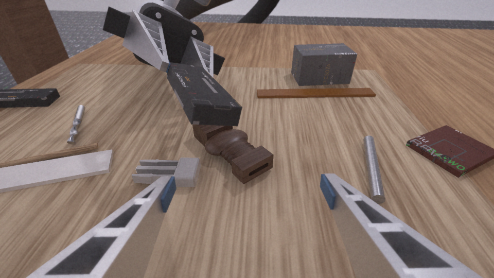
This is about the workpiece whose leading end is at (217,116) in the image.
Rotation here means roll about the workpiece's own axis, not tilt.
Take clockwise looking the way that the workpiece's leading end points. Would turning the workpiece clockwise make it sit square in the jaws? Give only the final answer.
no
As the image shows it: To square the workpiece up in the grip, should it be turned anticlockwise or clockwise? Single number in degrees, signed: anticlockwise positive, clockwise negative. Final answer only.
-12.9
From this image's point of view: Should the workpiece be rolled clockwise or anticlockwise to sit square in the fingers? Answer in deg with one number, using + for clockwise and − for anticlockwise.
+12.9
